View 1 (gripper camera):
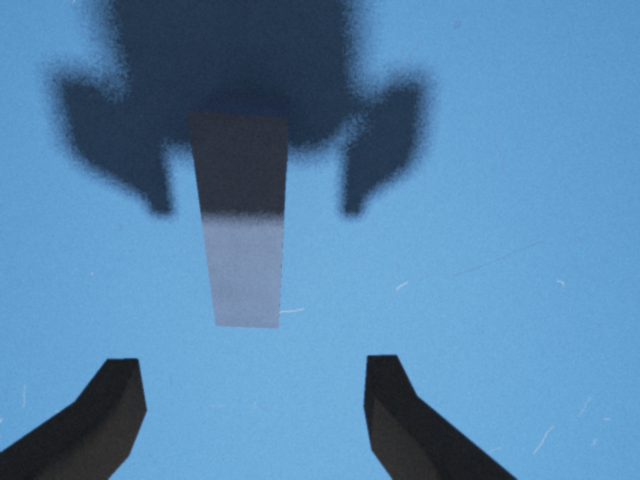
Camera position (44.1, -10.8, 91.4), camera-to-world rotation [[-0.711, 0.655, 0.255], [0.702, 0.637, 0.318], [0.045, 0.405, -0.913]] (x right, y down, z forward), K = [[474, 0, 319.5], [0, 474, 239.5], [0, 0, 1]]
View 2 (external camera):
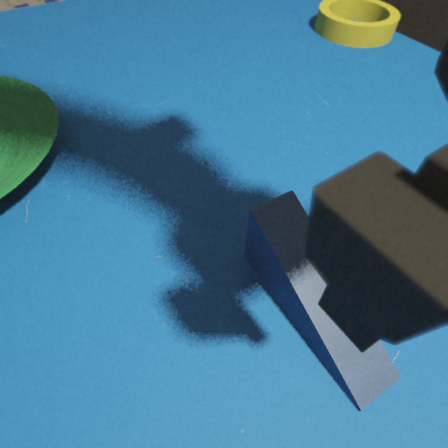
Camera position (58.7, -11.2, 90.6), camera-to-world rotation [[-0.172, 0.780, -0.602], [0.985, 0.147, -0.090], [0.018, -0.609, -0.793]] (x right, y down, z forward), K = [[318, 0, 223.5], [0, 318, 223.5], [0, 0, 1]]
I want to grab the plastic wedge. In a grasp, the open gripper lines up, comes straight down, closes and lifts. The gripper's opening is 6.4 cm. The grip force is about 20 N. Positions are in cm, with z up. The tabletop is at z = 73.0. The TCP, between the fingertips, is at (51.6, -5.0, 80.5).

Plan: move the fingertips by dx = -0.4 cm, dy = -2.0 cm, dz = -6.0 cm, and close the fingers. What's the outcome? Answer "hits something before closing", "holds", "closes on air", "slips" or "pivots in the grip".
holds
